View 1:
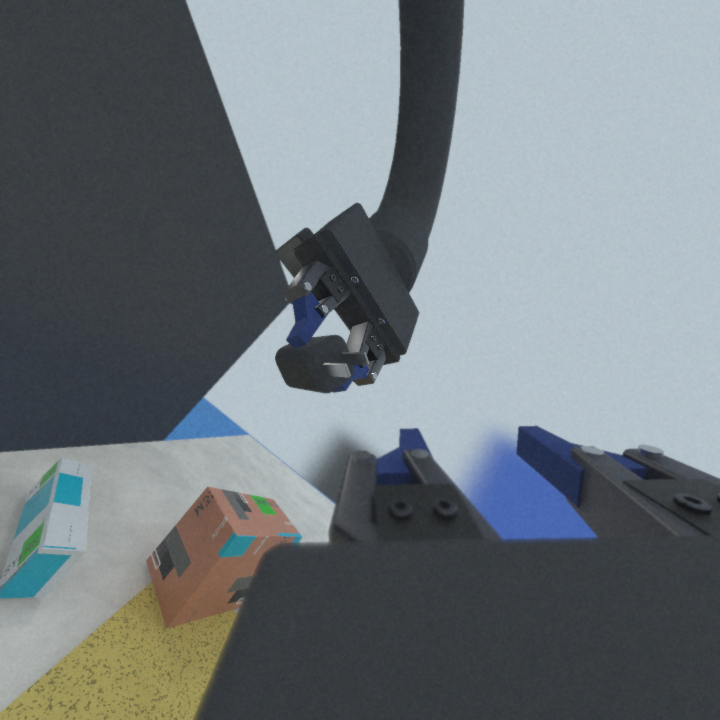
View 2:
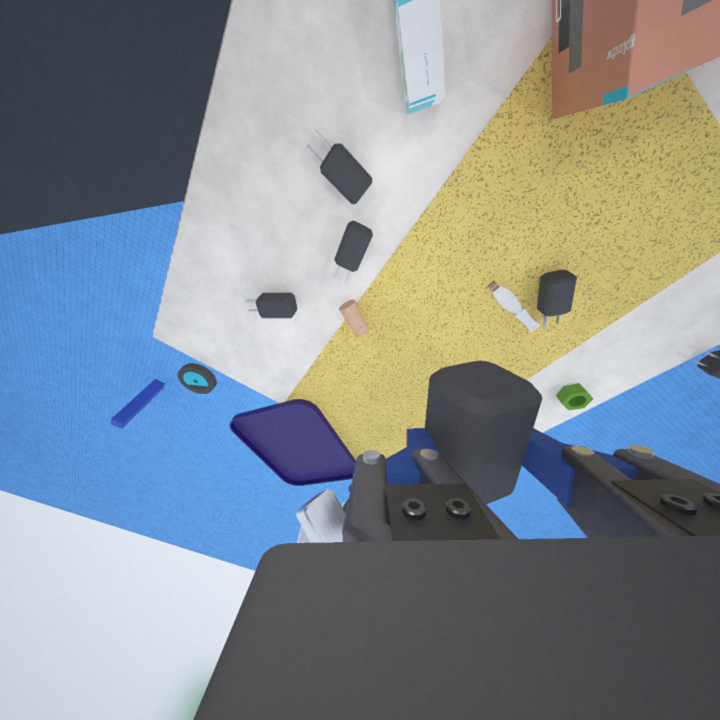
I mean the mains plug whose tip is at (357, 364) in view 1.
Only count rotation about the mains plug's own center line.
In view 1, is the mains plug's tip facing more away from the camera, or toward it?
toward

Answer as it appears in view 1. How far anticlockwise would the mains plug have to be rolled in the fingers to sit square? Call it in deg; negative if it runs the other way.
20
